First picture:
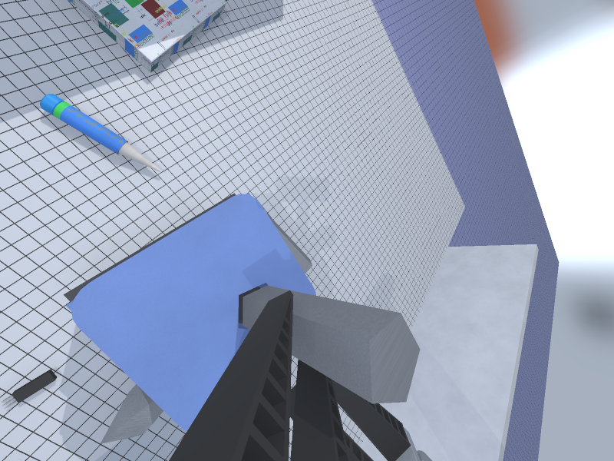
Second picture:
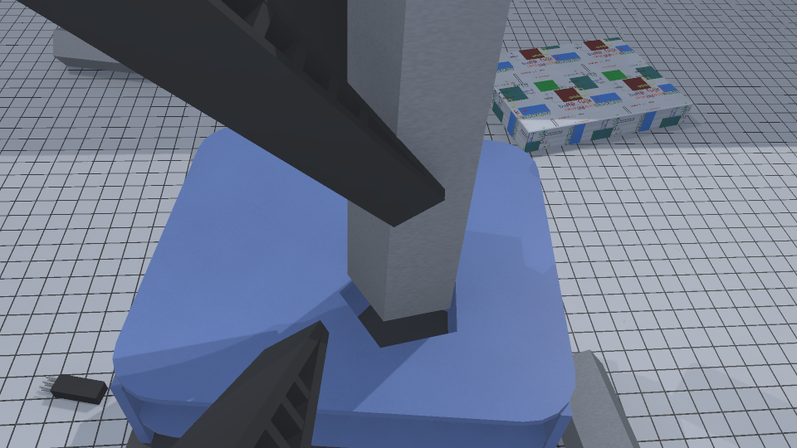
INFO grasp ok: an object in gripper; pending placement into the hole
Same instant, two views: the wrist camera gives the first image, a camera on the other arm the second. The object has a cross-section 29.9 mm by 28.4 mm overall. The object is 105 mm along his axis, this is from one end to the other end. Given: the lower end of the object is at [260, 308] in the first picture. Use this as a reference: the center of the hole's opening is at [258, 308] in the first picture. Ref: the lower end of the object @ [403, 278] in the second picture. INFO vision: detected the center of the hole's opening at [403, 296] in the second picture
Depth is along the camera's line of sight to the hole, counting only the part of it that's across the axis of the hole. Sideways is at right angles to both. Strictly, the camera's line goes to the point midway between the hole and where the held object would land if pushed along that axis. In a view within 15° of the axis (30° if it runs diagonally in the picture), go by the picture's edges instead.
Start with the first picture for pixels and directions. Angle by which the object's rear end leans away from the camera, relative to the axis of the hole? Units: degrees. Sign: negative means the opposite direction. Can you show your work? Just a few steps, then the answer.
If it were straight, the object would be seen about 28° from end-on
It's seen about 28° from end-on
Its rear end leans 28 - 28 = 0°
=> 0
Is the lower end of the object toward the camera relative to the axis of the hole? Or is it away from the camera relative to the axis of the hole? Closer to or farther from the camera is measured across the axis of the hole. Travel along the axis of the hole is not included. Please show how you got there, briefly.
The first picture: tip at [260, 308], hole at [258, 308]
The second picture: tip at [403, 278], hole at [403, 296]
Let g be the gap along the axis, d the offset away from the first picture's camera, and s the offset downward in the first picture
s ≈ -0.4 mm
In the first picture it looks 1.2 mm out along the axis: 0.46 g + 0.89 d = 1.2
In the second picture it looks 5.0 mm out along the axis: 0.61 g - 0.69 d - 0.39 s = 5.0
Solving: g = 6.0 mm, d = -1.7 mm
=> toward
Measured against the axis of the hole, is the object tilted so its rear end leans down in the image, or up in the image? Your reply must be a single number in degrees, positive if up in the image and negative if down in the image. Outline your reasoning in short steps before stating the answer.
Tip at [260, 308]
50 mm back along its center line: [302, 324]
If it were straight, that would be at [301, 325]
The difference has a component of 0.6 px up in the image
At about 2.04 px/mm, that's 0.6 / 2.04 = 0.3 mm
Its rear end leans asin(0.3 / 50) = 0° that way
=> 0
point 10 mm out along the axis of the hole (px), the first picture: [265, 310]
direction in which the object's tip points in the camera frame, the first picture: [-0.58, 0.09, 0.81]
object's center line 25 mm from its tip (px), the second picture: [410, 215]
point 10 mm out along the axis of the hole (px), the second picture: [406, 274]
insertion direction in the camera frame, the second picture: [-0.05, 0.70, 0.71]
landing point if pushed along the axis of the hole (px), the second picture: [402, 291]
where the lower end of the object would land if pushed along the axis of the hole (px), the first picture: [257, 306]
